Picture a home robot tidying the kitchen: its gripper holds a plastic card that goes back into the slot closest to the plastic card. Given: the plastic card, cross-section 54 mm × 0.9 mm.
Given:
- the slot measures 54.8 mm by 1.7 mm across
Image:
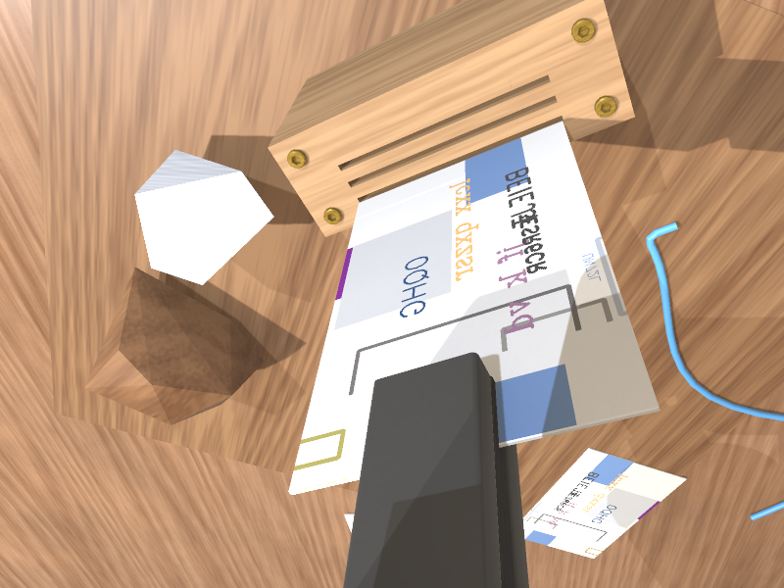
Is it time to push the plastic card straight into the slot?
Yes. It's lined up and straight, so slide it straight in.
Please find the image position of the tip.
[455, 165]
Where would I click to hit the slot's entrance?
[454, 162]
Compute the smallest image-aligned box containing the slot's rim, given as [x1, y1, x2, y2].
[359, 116, 561, 202]
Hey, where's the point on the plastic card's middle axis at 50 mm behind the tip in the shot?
[455, 292]
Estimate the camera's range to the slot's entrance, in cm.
15.6 cm
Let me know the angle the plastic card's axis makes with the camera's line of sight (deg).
27.0°
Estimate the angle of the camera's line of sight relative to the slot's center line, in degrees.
26.1°
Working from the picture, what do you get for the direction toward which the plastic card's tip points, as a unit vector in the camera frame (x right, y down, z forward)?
[0.08, -0.62, 0.78]
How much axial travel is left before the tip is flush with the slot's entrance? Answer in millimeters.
2 mm
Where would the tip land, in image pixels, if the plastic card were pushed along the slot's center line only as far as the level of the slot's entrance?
[455, 161]
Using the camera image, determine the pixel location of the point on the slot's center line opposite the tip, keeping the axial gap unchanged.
[454, 165]
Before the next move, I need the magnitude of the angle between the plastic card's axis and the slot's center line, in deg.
0.6°
